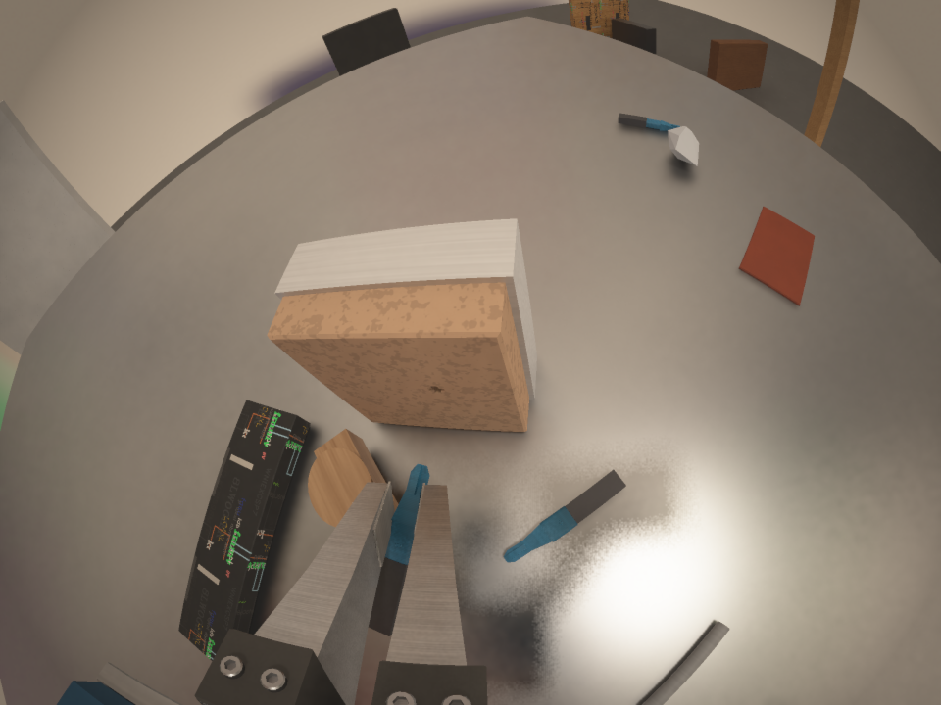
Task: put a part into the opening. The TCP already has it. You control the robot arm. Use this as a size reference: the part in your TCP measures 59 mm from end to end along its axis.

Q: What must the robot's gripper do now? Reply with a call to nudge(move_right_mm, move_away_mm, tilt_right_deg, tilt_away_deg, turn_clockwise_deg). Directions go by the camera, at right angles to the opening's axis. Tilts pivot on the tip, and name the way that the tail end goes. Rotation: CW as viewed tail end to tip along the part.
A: nudge(0.5, 1.5, 5, -6, 6)
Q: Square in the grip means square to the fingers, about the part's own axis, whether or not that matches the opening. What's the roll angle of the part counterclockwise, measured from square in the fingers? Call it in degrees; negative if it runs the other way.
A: +20
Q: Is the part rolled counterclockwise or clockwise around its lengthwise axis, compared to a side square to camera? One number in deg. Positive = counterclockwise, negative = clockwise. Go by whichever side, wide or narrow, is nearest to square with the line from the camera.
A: +28
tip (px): [422, 465]
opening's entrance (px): [436, 389]
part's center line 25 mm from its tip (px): [404, 537]
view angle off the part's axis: 86 degrees
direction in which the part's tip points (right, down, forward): [0.22, -0.90, 0.37]
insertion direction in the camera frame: [0.12, -0.88, 0.46]
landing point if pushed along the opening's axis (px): [435, 388]
